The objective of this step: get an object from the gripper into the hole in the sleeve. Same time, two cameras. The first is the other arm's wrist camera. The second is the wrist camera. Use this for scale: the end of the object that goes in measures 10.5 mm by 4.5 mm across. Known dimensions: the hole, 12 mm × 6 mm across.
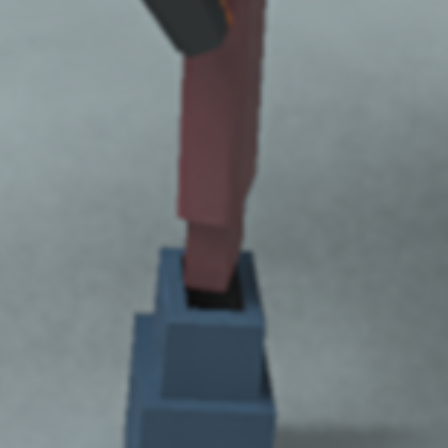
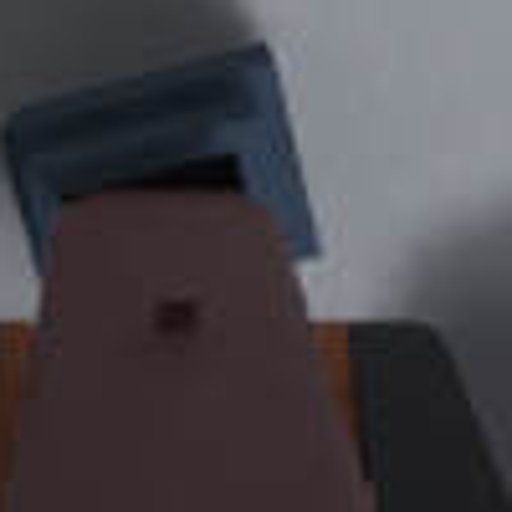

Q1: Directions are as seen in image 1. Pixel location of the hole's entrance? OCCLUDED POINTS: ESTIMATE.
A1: [211, 282]

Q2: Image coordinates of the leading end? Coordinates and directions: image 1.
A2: [213, 266]

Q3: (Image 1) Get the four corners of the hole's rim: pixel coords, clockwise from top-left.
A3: [181, 255], [234, 257], [243, 311], [188, 309]

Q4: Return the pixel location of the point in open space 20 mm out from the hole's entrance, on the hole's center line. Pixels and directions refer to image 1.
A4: [229, 116]

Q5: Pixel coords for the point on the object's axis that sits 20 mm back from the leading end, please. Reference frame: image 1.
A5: [221, 98]

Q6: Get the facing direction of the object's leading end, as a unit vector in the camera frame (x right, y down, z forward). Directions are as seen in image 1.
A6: [-0.01, 0.85, 0.52]

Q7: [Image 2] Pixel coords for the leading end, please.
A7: [164, 223]

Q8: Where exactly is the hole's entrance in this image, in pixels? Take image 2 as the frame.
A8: [159, 218]

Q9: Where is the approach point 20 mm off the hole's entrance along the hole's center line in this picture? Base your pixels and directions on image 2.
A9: [154, 275]

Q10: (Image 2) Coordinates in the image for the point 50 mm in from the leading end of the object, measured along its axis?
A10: [180, 474]

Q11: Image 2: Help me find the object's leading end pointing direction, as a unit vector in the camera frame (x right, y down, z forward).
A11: [0.02, -0.33, 0.94]

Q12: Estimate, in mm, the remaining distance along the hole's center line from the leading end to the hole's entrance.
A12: 2.2 mm

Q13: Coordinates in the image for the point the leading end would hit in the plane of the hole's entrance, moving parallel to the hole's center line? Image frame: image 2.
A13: [164, 217]

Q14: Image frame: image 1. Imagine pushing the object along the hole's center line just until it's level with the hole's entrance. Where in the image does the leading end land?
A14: [211, 284]

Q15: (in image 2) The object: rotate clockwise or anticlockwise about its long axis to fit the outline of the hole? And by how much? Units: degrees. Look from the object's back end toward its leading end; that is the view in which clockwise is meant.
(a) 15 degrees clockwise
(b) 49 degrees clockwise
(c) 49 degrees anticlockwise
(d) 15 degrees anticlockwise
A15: d

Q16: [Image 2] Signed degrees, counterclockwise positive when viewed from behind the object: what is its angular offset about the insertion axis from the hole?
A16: -15

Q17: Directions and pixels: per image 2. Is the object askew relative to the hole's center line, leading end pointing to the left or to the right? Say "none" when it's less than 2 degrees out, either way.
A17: none

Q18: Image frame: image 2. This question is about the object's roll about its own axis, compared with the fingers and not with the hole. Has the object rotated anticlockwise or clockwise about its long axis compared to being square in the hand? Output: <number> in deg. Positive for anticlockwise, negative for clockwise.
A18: 0

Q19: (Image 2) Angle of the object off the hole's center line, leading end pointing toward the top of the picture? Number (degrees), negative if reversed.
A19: 3

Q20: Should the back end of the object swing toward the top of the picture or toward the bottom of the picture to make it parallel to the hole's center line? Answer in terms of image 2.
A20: Up

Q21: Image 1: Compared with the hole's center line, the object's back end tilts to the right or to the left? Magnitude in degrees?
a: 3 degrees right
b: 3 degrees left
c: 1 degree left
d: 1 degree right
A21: b

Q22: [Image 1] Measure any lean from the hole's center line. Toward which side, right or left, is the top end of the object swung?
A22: left
